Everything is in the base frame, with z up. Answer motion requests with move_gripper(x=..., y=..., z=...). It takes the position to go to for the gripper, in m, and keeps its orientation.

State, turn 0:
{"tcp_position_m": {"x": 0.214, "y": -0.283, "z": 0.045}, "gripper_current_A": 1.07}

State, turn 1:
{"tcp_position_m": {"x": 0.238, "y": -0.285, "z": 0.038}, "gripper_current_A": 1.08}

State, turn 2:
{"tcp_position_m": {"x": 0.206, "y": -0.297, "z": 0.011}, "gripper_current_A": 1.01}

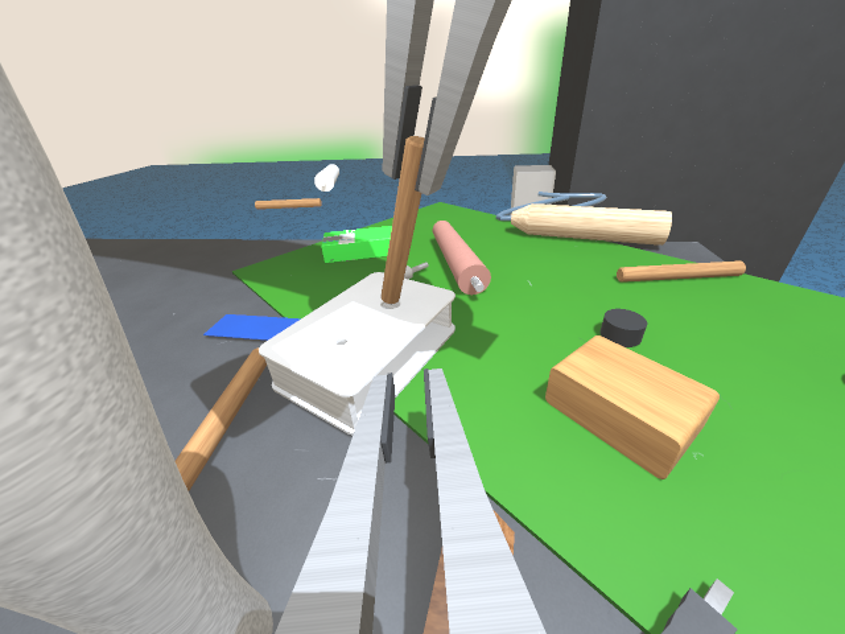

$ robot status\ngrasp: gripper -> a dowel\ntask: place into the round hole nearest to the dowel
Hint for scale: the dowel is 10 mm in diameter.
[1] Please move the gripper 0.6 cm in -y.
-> move_gripper(x=0.206, y=-0.303, z=0.011)

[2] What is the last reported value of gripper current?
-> 1.01 A
